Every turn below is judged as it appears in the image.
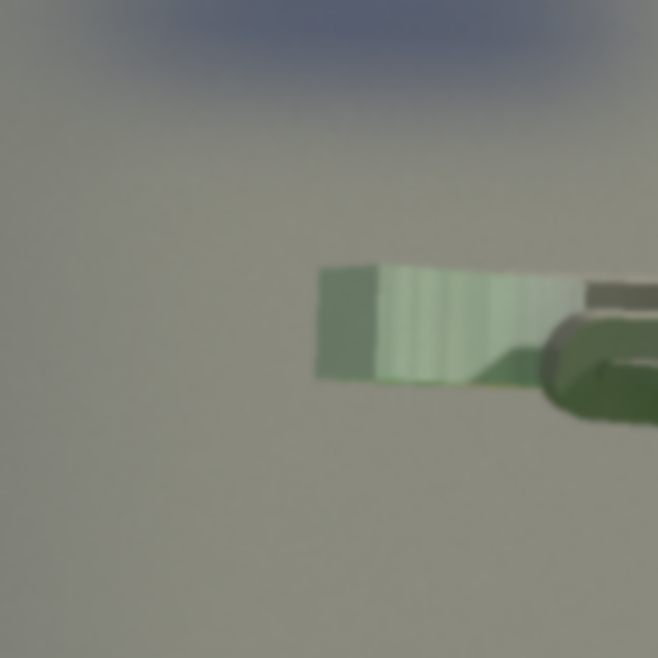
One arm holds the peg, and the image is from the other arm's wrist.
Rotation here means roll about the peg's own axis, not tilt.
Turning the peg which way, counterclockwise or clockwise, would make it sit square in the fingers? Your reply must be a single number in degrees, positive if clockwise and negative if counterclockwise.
+16

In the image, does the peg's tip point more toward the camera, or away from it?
Toward
